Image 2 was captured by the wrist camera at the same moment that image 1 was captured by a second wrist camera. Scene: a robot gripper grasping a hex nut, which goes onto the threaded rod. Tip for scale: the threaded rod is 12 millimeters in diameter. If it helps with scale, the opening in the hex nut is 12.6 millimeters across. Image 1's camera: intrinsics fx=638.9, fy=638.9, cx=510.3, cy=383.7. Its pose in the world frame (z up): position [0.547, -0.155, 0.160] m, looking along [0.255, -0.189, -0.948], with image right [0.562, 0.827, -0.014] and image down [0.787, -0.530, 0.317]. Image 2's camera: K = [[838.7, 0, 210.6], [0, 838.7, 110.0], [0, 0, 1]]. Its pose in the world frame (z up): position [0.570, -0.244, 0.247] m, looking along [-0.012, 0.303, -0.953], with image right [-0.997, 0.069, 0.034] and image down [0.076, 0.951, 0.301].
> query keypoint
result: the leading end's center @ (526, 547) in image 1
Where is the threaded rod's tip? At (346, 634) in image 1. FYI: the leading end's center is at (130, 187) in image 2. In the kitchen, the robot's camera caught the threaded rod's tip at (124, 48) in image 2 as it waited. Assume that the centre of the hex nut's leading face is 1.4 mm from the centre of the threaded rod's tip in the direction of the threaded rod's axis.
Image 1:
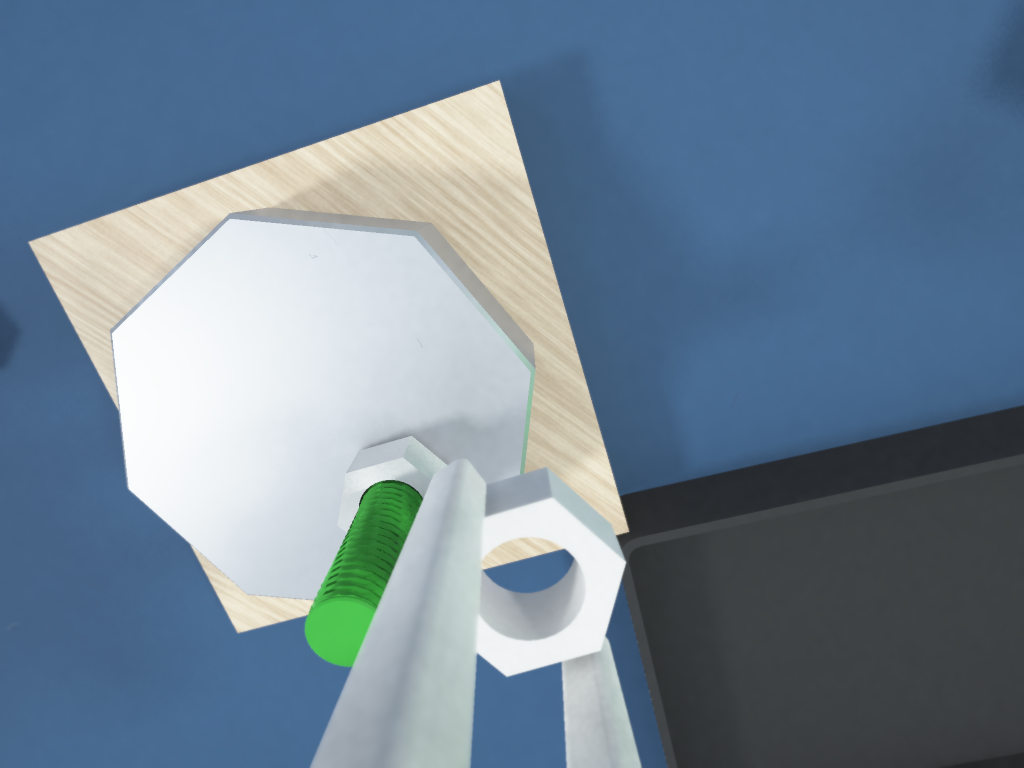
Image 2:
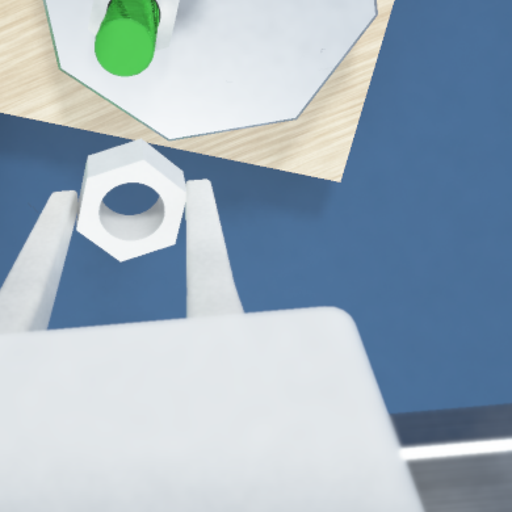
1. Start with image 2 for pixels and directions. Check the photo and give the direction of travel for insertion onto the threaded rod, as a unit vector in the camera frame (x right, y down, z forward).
[-0.03, -0.30, 0.95]
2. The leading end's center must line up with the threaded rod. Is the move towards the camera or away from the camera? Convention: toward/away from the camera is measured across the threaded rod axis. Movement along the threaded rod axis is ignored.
towards
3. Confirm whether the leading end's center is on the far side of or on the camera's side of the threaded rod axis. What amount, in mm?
far side, 27.7 mm
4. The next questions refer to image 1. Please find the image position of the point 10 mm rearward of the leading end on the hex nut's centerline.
(528, 589)
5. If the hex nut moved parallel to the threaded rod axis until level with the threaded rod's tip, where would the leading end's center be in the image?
(526, 541)
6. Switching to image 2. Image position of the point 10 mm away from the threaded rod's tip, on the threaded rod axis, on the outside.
(120, 61)
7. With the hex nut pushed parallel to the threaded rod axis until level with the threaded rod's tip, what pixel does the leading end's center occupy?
(130, 185)
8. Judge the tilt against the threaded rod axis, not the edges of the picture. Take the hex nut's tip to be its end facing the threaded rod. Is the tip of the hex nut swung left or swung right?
It's swung left.
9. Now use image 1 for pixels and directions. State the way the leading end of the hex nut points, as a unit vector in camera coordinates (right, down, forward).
[-0.01, -0.21, 0.98]
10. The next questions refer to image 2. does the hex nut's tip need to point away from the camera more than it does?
yes
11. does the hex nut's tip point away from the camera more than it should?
no
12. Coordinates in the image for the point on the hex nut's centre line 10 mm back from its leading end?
(131, 211)
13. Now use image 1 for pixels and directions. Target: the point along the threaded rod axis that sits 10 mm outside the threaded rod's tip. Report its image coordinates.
(324, 691)
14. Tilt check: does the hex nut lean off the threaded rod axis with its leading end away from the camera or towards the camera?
away
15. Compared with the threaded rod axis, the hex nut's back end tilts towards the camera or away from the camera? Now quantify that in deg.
towards, 7 degrees
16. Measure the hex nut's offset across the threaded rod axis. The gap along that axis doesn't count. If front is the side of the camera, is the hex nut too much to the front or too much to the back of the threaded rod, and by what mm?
Too much to the front, 19.5 mm.
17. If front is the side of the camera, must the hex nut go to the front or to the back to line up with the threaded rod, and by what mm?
To the back, 19.5 mm.
